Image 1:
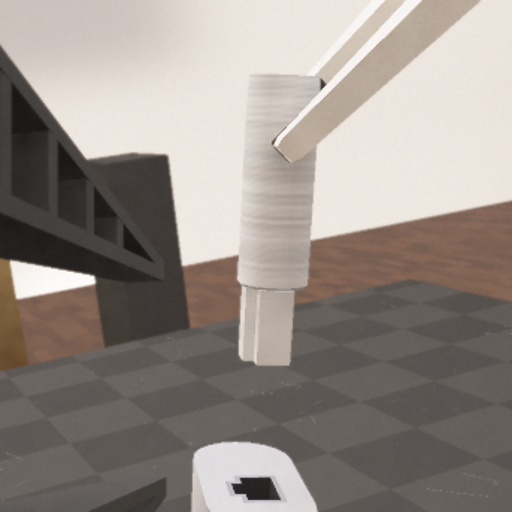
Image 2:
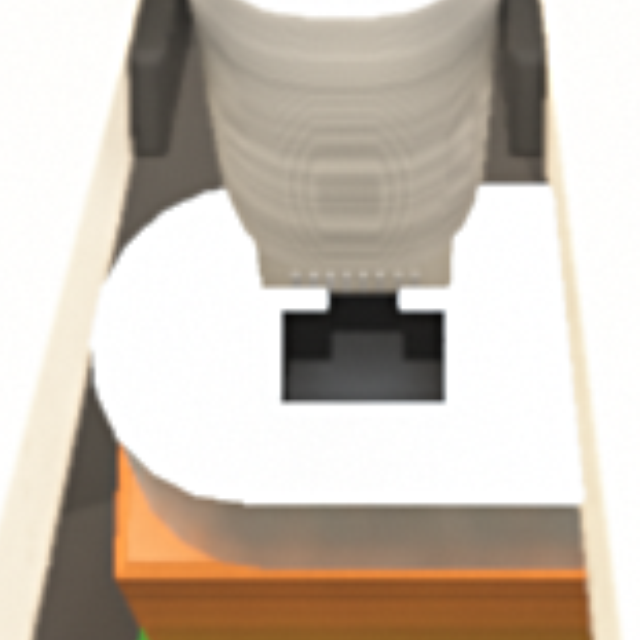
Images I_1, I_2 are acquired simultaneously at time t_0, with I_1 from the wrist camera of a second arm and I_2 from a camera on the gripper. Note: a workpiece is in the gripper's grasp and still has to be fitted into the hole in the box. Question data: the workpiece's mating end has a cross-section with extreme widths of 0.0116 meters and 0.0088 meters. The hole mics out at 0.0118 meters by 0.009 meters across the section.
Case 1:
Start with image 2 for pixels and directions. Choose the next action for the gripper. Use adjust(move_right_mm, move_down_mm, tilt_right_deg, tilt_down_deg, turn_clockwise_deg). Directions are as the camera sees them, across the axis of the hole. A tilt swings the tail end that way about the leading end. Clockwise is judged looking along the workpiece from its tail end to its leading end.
adjust(0.0, 0.0, 0, 0, 0)
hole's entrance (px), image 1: (259, 488)
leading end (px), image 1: (267, 358)
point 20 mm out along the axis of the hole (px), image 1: (265, 397)
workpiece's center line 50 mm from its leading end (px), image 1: (282, 99)
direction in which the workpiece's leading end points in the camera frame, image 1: [-0.04, 0.96, 0.26]
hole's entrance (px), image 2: (363, 355)
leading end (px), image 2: (356, 238)
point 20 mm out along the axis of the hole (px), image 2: (358, 275)
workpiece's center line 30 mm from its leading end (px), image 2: (349, 68)
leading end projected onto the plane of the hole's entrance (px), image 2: (363, 355)
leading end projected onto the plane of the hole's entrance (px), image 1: (259, 488)
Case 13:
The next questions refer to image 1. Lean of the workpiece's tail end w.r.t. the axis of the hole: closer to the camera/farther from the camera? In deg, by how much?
0°
